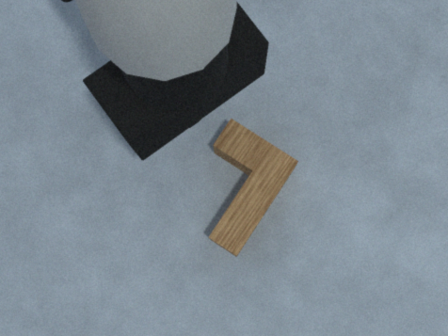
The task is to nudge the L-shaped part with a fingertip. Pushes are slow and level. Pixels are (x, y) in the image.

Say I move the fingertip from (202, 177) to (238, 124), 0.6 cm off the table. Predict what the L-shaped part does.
It slides, and turns clockwise by about 45° (seen from above).
